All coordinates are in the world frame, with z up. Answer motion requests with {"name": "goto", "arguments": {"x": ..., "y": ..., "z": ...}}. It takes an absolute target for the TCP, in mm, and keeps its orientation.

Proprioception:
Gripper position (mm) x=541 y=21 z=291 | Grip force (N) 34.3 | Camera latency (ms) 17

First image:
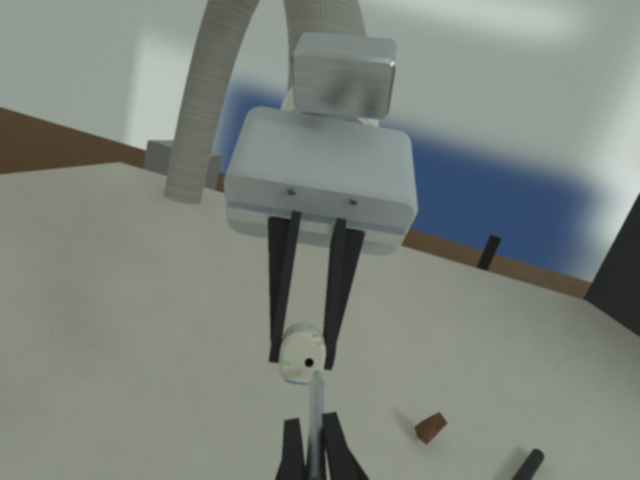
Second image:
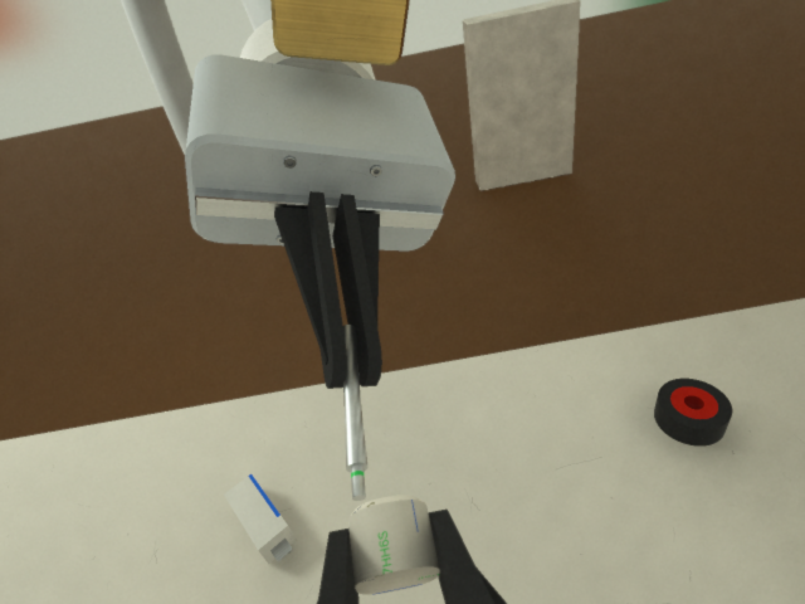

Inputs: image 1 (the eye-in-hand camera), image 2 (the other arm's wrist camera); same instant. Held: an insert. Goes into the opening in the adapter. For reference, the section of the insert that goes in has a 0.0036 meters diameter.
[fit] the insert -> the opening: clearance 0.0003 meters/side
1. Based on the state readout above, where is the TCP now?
x=541 y=21 z=291
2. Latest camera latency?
17 ms
